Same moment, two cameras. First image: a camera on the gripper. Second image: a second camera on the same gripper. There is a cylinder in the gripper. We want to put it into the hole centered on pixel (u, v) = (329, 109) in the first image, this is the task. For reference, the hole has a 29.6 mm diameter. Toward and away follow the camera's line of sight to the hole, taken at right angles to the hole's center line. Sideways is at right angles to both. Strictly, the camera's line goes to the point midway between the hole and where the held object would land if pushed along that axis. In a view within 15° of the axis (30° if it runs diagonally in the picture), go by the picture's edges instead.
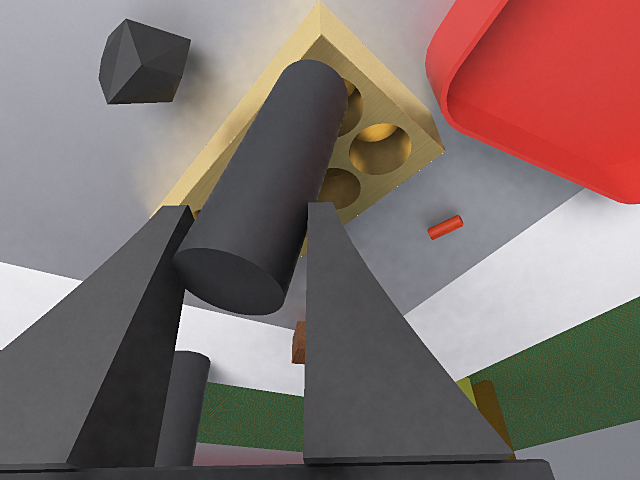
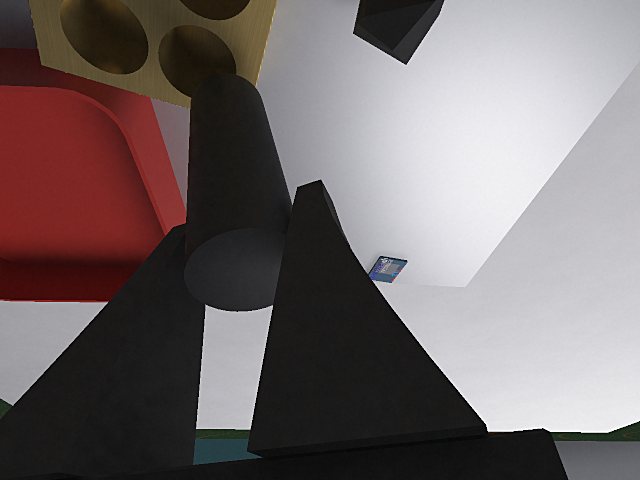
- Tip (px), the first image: (312, 96)
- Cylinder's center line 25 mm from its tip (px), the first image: (295, 134)
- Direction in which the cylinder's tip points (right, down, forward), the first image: [0.22, -0.75, 0.62]
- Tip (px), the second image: (228, 109)
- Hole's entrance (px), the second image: (198, 65)
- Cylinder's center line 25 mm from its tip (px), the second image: (232, 141)
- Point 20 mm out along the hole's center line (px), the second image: (187, 91)
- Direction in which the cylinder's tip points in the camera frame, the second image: [-0.23, -0.68, 0.70]
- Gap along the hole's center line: 14.6 mm
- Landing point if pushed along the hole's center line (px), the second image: (233, 90)
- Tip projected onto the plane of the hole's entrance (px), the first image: (312, 77)
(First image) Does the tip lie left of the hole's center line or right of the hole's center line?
Left
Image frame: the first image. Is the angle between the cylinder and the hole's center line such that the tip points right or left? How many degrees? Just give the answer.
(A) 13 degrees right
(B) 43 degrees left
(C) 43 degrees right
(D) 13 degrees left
A
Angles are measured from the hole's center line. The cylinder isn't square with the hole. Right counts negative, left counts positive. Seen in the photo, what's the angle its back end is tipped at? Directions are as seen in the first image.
13°
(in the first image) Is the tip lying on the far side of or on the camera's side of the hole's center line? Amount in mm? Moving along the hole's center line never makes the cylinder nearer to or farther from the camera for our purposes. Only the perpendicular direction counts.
14.2 mm to the camera's side
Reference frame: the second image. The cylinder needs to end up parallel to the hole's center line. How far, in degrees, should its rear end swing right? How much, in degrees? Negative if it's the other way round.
-8
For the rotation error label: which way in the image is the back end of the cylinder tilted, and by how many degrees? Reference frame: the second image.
Right, 8°
